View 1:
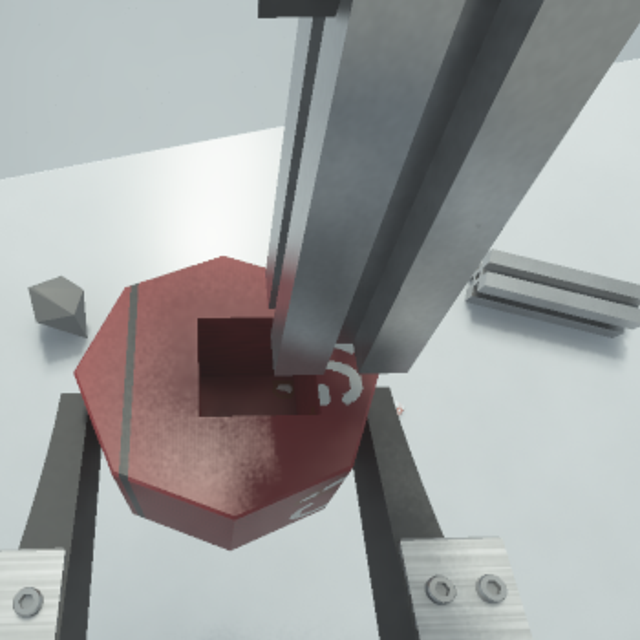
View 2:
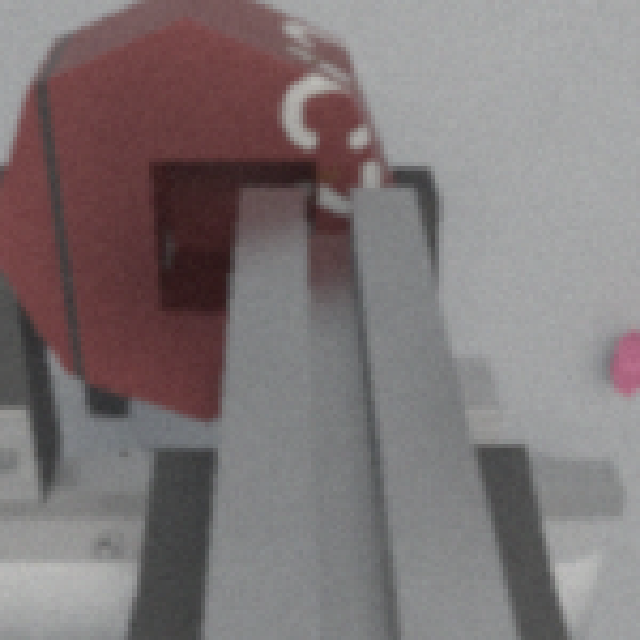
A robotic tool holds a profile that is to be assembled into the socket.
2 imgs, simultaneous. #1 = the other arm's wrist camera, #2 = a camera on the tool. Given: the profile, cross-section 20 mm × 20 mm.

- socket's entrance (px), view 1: (256, 364)
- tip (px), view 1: (332, 320)
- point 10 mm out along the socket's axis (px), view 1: (261, 328)
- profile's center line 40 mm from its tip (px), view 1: (439, 10)
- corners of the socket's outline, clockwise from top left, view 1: (197, 318), (308, 316), (321, 414), (198, 417)
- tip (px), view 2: (325, 269)
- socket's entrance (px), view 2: (235, 240)
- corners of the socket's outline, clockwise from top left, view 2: (148, 160), (317, 160), (314, 314), (160, 314)
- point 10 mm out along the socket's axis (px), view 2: (232, 274)
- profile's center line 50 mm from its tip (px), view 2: (341, 521)
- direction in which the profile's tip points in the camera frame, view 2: [-0.01, -0.63, 0.78]
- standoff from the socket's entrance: 10.4 mm
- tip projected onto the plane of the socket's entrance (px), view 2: (323, 234)
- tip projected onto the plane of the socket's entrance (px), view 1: (319, 358)
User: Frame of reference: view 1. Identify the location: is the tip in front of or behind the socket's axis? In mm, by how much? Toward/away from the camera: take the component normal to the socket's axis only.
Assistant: behind, 4.1 mm
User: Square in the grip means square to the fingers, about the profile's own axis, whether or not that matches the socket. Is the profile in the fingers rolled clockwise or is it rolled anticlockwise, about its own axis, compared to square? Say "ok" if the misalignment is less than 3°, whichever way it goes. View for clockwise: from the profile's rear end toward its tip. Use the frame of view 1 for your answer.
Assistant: ok
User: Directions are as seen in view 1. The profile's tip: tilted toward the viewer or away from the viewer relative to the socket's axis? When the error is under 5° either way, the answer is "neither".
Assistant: neither
